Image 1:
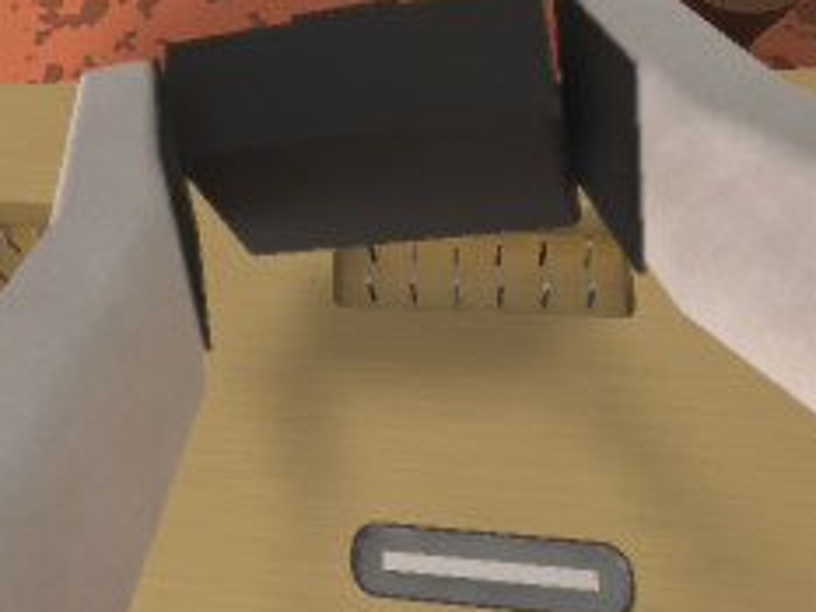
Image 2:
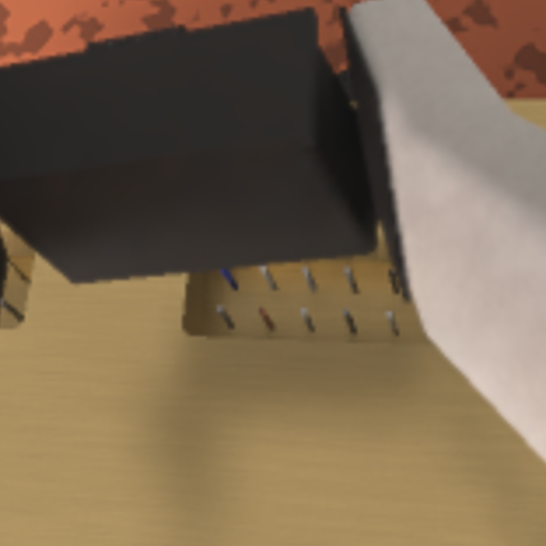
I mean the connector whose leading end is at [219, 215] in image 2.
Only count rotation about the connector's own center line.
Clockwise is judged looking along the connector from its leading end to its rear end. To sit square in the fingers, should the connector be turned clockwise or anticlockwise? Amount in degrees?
Clockwise, 12.2 degrees
